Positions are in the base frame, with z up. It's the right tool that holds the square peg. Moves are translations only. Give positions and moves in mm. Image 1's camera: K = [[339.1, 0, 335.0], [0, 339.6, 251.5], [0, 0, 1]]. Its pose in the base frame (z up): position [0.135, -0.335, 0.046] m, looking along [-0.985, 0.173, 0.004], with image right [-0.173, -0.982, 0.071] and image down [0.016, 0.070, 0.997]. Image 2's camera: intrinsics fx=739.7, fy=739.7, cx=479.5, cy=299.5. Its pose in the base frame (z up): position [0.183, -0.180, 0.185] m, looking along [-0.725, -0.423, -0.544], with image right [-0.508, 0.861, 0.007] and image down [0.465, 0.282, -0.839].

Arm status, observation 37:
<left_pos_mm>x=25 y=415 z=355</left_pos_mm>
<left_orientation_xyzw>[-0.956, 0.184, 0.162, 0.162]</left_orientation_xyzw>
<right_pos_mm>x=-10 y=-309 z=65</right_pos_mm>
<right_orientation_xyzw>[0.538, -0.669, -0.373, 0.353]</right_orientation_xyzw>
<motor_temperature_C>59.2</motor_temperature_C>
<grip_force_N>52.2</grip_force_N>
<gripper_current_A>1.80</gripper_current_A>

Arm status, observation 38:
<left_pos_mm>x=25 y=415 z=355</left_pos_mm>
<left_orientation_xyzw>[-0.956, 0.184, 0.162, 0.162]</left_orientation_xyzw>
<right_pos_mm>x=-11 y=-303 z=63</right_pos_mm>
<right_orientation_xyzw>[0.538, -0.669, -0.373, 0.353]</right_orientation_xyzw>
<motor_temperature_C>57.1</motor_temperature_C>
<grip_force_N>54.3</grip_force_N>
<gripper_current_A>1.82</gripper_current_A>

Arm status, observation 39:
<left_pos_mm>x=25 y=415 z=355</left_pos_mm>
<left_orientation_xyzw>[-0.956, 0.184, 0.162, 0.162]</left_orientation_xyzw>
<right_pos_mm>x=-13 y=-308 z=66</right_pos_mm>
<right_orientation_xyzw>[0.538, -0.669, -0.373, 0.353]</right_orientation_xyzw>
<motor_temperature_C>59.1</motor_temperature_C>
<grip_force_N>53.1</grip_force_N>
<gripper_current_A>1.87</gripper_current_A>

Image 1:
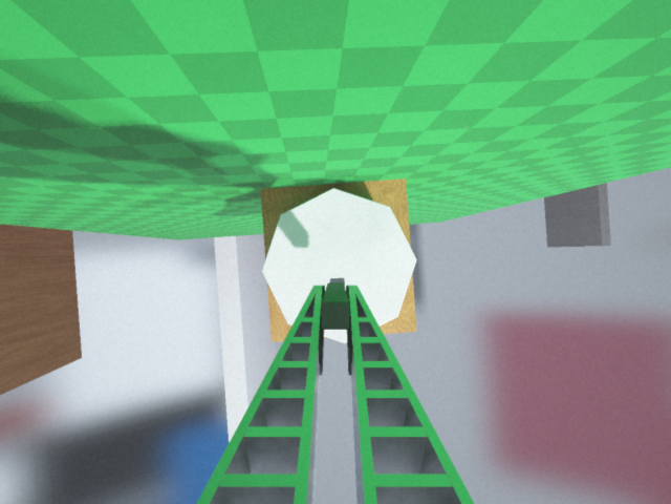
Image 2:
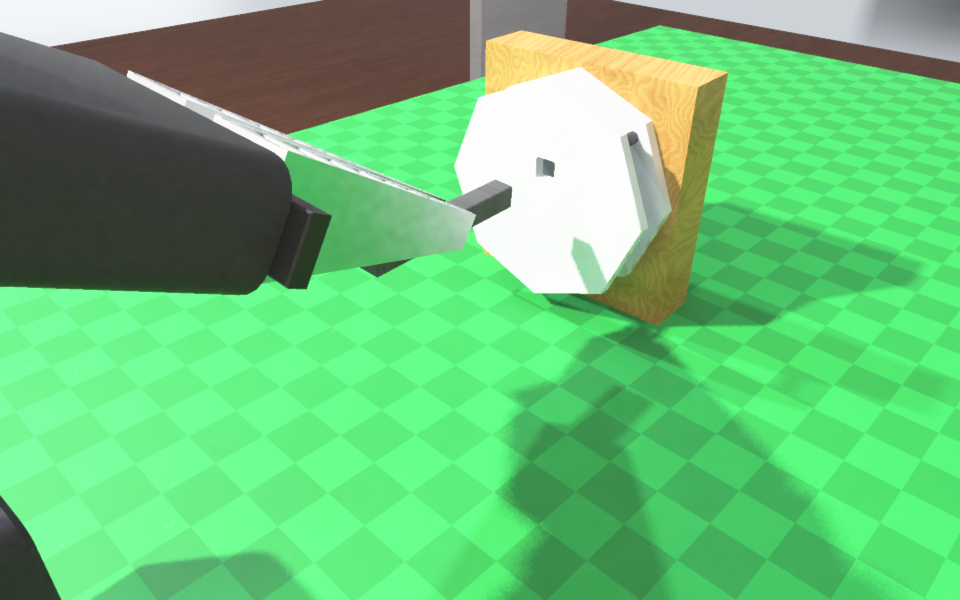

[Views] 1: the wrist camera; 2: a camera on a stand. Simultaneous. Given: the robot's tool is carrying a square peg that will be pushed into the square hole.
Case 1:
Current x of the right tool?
-13
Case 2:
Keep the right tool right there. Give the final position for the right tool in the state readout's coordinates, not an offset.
x=-13 y=-308 z=66
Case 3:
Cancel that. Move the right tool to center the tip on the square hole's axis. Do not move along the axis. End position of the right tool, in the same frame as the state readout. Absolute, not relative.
x=-13 y=-309 z=66
